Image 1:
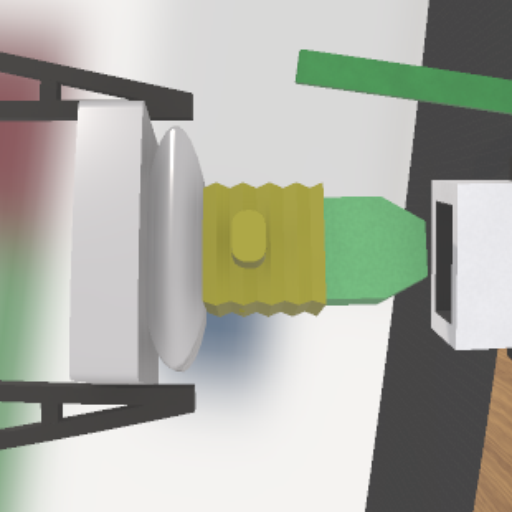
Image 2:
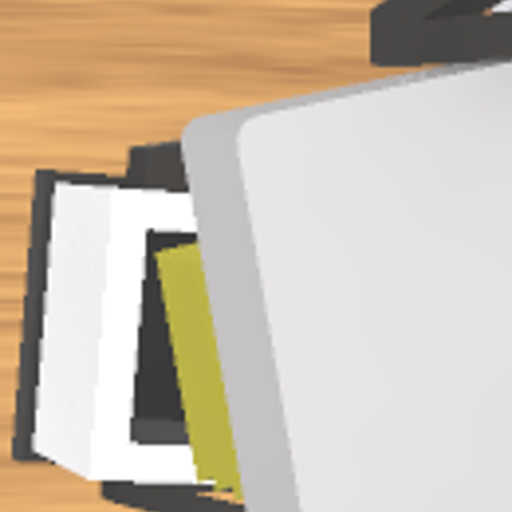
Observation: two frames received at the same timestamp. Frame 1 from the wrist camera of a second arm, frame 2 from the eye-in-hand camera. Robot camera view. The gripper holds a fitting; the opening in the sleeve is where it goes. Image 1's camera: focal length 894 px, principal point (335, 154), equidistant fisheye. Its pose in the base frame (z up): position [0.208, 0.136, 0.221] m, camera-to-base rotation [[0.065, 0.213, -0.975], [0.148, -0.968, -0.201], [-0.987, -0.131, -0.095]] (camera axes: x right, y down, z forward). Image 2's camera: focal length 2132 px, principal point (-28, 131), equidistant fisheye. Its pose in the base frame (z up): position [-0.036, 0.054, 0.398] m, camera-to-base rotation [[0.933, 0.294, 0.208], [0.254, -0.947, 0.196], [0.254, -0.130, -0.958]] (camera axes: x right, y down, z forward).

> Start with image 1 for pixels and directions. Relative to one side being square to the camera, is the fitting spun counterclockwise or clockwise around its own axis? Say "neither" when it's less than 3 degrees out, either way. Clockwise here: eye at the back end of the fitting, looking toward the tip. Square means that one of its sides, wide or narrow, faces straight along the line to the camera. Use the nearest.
Counterclockwise
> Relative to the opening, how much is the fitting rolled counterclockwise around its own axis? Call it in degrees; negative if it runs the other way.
16
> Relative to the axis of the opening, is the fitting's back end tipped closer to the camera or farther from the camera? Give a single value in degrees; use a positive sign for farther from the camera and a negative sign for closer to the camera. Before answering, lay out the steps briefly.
If it were straight, the fitting would be seen about 79° from end-on
It's seen about 79° from end-on
Its back end leans 79 - 79 = 0°
Final answer: 0
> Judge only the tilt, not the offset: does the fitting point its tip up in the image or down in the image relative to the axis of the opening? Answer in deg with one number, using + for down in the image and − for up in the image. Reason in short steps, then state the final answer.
Tip at (423, 251)
50 mm back along its center line: (170, 253)
If it were straight, that would be at (170, 253)
The difference has a component of 0.0 px down in the image
At about 5.11 px/mm, that's 0.0 / 5.11 = 0.0 mm
Its back end leans asin(0.0 / 50) = 0° that way
Final answer: 0
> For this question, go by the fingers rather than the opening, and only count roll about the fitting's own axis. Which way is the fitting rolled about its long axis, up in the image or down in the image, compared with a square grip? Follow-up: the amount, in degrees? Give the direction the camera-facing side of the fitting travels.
11 degrees up
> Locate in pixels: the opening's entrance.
(443, 260)
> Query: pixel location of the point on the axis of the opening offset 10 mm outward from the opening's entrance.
(394, 261)
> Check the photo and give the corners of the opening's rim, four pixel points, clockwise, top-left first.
(436, 202), (452, 206), (450, 322), (435, 310)
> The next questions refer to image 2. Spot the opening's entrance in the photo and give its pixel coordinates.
(201, 340)
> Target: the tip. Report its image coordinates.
(205, 325)
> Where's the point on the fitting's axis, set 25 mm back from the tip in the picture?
(298, 347)
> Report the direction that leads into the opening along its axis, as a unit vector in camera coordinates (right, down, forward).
[-0.25, 0.00, 0.97]
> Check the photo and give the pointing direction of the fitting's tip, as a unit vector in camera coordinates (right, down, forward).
[-0.25, 0.00, 0.97]
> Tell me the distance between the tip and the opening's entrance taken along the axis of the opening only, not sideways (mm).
3.9
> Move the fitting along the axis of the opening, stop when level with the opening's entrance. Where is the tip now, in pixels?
(193, 322)
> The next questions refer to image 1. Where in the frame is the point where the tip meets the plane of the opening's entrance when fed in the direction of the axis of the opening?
(442, 250)
